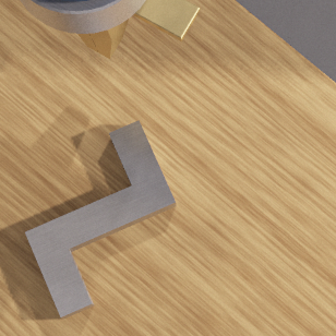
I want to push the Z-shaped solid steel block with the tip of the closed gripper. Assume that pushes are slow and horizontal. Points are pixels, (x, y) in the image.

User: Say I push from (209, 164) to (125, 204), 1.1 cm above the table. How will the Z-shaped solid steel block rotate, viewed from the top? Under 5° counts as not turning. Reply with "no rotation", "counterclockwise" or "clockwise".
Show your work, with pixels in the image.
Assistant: In the image, it goes mostly left.
The center of mass is at (101, 219).
The push's line passes through the center of mass.
Pushing left, through the center of mass, slides it with almost no turn.
Answer: no rotation
